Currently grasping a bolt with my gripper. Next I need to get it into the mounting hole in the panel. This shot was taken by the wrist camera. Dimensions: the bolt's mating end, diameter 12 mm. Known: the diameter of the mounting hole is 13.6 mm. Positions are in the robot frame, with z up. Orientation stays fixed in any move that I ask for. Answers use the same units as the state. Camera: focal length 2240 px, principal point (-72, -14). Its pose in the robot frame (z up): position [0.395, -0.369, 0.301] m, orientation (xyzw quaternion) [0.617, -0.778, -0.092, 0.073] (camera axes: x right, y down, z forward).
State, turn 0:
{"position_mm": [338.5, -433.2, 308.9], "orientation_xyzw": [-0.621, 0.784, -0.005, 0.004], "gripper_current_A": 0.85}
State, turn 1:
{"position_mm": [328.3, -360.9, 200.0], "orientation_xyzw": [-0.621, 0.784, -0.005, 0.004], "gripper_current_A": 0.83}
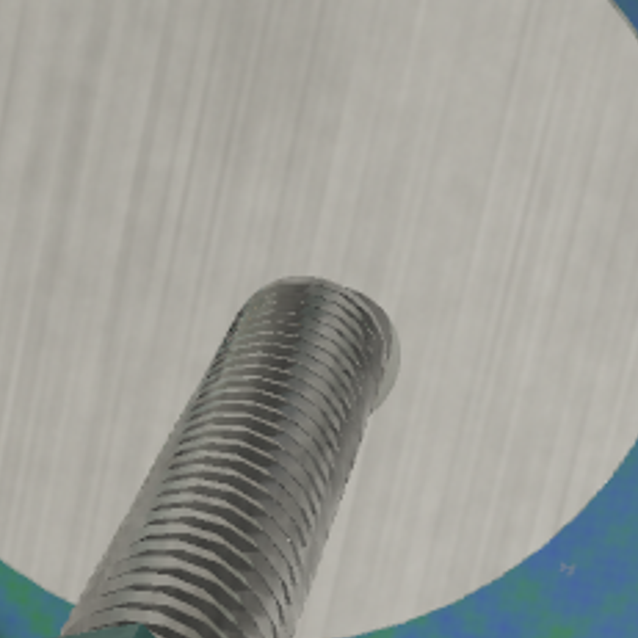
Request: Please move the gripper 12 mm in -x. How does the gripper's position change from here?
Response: [-12.0, 0.0, 0.0]
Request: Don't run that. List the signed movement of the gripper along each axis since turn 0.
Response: [-10.2, 72.3, -108.9]
